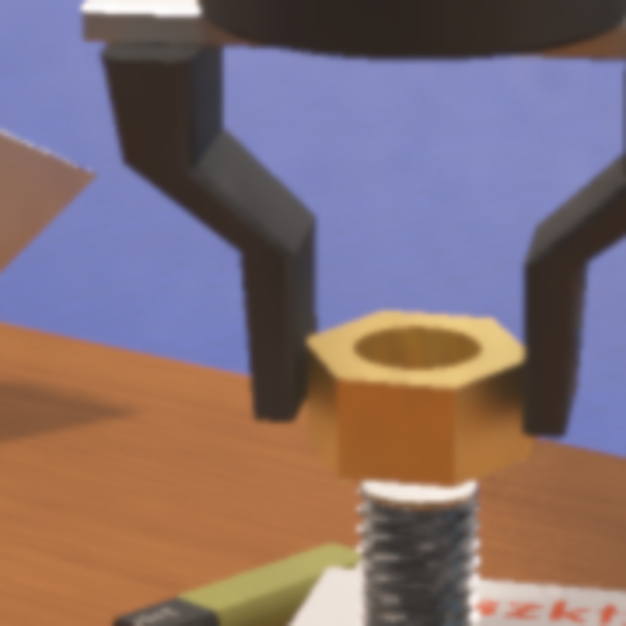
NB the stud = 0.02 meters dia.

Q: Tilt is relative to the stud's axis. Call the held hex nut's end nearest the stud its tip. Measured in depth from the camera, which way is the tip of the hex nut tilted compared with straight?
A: Away from the camera
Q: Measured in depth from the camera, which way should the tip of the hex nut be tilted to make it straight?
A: Toward the camera
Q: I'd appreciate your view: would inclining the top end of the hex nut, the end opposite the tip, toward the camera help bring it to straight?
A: No
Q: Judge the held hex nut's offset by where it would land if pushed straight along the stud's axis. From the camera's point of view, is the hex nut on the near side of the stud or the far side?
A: The near side.
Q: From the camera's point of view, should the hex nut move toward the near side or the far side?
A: Toward the far side.
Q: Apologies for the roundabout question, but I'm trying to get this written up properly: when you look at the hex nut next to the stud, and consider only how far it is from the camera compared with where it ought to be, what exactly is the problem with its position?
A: It's too close to the camera
